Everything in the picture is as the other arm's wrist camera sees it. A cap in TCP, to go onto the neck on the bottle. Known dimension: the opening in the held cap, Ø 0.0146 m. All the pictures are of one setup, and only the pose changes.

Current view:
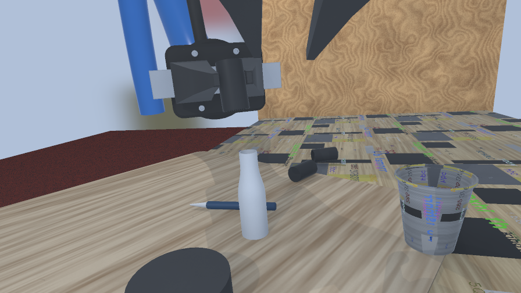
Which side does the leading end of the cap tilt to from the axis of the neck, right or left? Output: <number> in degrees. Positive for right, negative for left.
3

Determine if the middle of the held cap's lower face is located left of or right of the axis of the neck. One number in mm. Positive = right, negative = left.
-5
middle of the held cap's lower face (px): (236, 110)

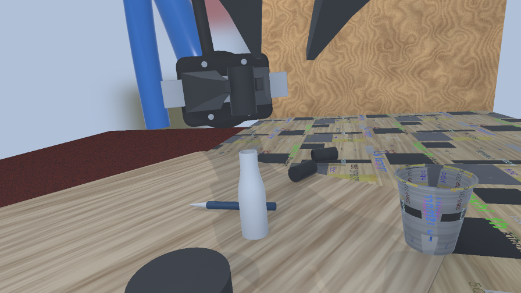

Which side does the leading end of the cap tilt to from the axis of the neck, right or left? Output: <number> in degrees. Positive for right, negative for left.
0

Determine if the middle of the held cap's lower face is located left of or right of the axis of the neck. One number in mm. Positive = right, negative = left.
0
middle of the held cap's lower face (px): (244, 114)

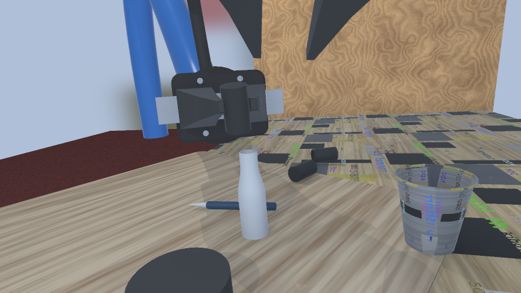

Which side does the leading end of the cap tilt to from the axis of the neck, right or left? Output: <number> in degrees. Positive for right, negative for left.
1

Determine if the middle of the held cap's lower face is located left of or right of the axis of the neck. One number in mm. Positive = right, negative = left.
-5
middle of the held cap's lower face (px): (238, 130)

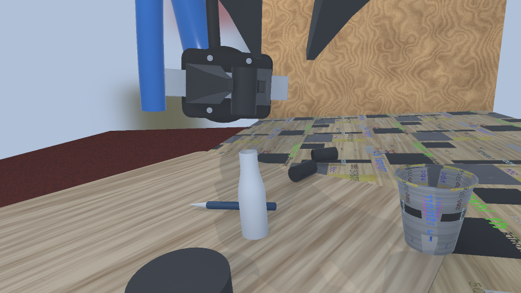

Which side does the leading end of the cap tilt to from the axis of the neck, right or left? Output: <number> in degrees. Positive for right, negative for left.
-7

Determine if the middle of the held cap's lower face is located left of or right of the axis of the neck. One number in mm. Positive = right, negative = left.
-1
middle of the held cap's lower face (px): (243, 114)

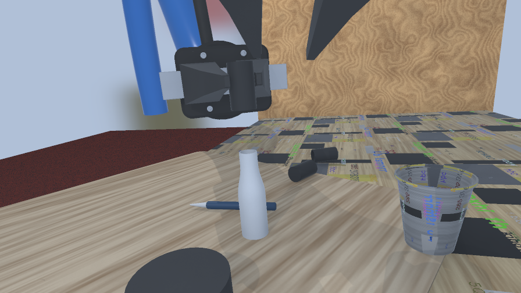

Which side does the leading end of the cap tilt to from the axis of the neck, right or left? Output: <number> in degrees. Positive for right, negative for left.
0

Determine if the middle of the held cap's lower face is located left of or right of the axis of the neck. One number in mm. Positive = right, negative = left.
0
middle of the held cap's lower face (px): (244, 109)

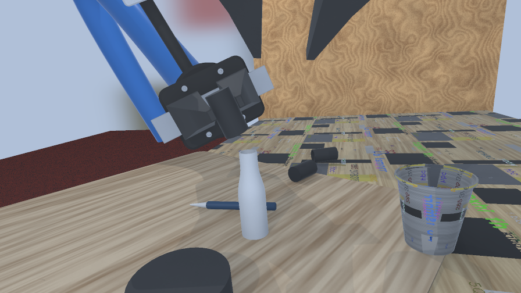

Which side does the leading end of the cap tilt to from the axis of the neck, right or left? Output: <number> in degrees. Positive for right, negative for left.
20

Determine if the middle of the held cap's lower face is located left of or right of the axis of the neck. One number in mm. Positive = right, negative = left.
-6
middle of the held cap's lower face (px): (237, 133)

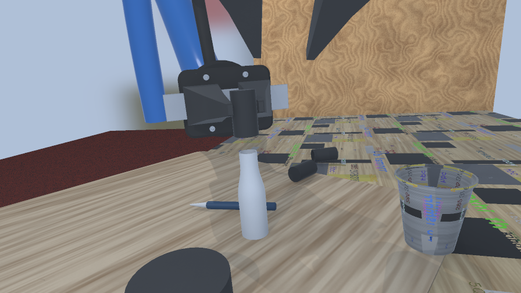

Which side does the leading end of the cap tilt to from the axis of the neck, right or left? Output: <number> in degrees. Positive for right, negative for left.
0

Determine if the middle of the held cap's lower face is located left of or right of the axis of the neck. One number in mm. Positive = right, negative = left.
0
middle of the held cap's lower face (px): (246, 135)

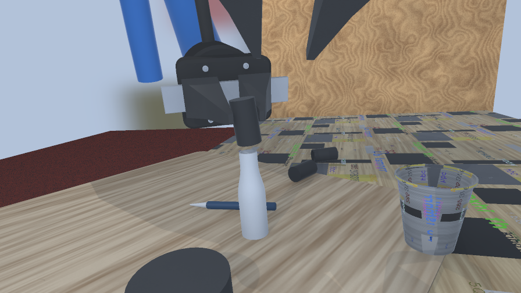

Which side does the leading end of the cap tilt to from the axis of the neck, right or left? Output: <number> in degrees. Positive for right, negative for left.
5

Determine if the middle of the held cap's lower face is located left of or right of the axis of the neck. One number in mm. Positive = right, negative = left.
2
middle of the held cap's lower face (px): (249, 142)
